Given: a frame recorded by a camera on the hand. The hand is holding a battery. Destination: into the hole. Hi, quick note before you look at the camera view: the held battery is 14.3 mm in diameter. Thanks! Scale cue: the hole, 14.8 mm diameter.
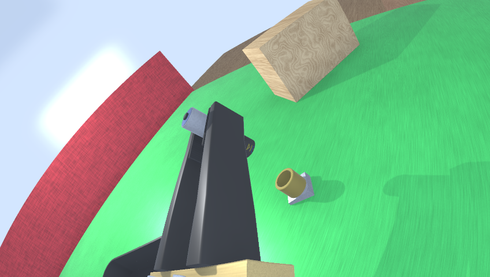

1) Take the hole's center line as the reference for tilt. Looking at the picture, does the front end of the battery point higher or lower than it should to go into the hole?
higher

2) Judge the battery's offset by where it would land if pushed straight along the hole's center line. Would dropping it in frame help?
Yes

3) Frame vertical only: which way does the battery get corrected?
Toward the bottom

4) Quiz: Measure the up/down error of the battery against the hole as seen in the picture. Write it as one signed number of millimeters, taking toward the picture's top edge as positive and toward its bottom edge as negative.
+3.0 mm

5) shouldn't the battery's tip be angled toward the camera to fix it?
yes

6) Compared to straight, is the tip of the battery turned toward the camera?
No

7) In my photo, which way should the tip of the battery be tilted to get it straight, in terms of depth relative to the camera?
Toward the camera

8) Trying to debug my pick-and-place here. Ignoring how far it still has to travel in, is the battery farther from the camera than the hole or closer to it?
Farther
